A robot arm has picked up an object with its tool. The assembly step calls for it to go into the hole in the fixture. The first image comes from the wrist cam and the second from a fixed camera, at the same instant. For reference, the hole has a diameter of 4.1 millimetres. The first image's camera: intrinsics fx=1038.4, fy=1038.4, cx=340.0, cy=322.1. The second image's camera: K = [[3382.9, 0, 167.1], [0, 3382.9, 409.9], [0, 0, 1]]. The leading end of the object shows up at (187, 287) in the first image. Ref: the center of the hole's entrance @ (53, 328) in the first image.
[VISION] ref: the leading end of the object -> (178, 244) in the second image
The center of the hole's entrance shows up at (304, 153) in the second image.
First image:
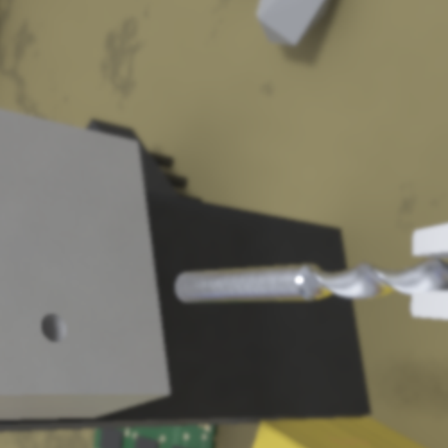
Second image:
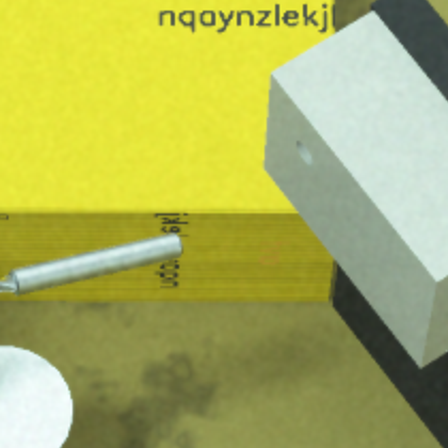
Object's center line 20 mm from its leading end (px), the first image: (281, 283)
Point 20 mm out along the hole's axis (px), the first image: (148, 289)
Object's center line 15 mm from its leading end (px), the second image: (82, 266)
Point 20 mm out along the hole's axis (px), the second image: (191, 223)
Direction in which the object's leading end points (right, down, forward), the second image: [0.92, -0.23, 0.31]
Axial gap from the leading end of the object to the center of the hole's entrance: 22.3 mm
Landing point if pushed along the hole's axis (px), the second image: (303, 167)
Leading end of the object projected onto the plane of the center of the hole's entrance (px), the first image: (80, 329)

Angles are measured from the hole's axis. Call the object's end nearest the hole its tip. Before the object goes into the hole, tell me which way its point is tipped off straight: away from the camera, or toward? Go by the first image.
Away

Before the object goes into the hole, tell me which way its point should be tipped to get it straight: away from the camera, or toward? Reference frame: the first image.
Toward

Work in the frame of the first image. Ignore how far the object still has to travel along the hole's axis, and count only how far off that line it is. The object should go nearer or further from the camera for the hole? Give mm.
Nearer, 4.1 mm.

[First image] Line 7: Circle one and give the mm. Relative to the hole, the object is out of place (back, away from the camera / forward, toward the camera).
Back, away from the camera, 4.1 mm

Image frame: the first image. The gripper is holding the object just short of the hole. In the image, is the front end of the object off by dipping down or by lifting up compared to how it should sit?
up

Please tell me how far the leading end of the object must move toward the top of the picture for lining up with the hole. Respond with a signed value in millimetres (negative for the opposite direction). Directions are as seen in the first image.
+1.5

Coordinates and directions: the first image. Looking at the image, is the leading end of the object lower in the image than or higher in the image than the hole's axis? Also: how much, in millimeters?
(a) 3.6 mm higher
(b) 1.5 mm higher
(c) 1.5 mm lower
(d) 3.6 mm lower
c
